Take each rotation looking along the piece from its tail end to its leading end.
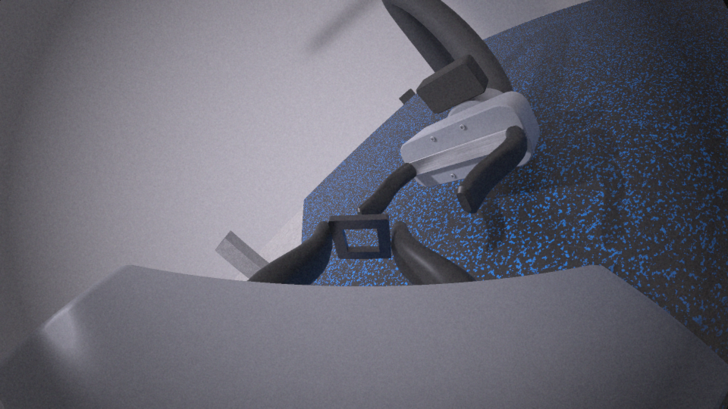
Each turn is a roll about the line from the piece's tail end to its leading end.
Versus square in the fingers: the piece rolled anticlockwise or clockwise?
Anticlockwise
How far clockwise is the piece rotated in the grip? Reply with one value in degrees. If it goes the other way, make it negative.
-7
